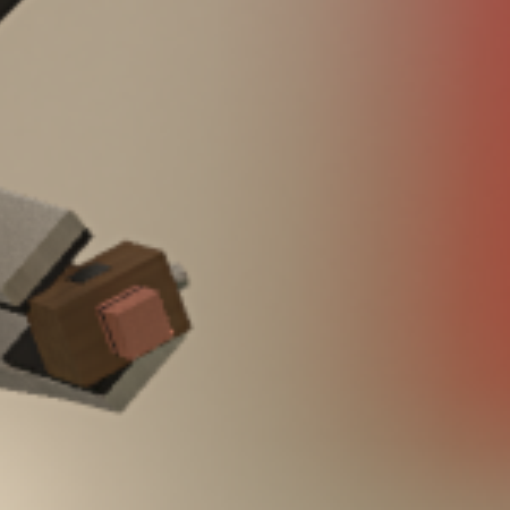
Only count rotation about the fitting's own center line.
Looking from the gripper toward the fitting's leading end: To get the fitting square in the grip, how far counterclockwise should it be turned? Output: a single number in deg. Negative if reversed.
-22

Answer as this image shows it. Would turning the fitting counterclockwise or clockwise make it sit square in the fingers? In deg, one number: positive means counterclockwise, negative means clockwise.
22

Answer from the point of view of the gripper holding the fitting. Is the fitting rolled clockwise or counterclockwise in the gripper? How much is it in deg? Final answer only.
Counterclockwise, 22°
